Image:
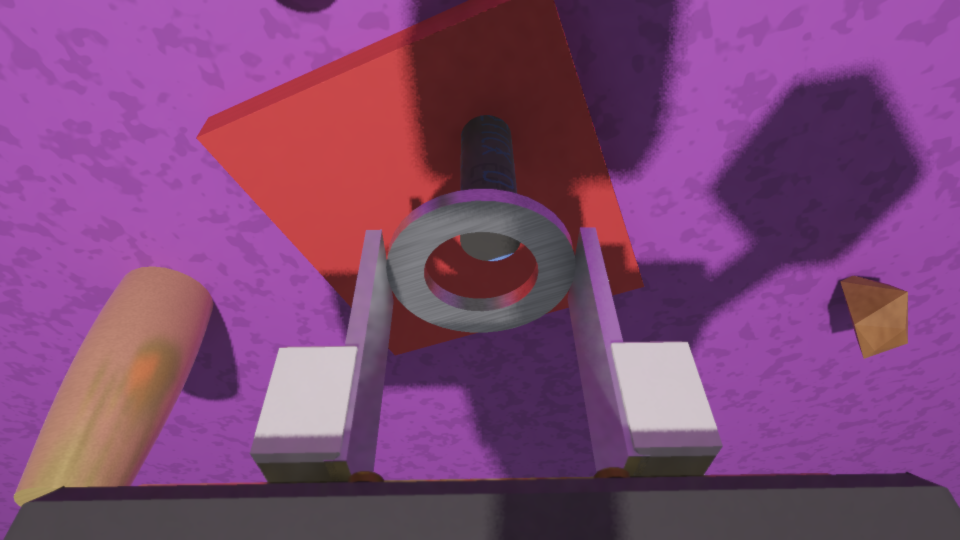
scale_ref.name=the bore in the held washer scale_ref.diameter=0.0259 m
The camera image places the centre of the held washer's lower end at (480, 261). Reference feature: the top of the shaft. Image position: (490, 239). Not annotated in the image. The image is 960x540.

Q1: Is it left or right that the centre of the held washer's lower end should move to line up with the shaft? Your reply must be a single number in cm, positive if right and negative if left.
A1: +0.25

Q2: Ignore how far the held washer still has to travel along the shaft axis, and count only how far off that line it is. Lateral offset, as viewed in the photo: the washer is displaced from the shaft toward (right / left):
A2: Left

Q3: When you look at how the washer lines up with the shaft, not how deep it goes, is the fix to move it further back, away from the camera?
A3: No

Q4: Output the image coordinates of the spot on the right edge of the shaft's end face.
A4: (521, 237)

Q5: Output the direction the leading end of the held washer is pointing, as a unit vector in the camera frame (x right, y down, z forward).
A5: [-0.02, -0.72, 0.70]

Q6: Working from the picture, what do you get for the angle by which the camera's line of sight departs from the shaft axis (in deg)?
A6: 42.7

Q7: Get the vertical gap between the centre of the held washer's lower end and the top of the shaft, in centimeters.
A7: 0.30

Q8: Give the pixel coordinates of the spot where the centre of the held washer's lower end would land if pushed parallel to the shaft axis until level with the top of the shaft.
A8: (480, 252)
